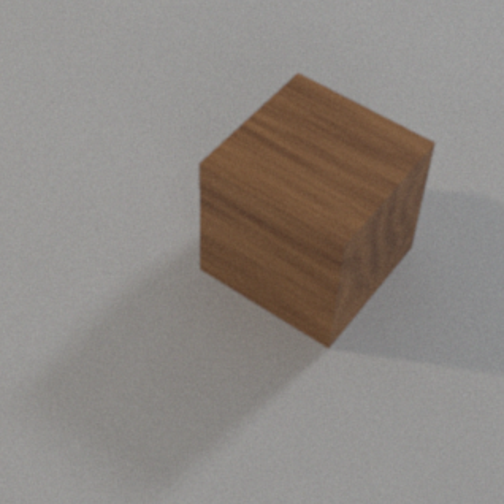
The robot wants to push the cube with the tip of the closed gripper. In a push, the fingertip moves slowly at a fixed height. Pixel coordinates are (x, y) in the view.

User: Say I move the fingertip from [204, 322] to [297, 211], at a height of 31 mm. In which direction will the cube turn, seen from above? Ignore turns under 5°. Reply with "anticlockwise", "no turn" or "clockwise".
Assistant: no turn
